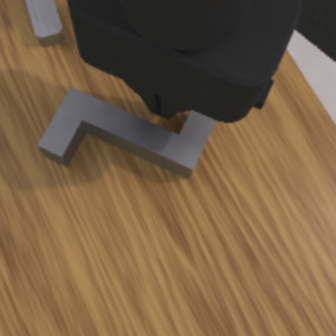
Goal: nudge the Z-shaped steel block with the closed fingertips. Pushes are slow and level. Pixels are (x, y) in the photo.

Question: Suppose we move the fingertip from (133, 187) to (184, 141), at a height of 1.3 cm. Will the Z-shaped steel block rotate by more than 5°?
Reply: Yes
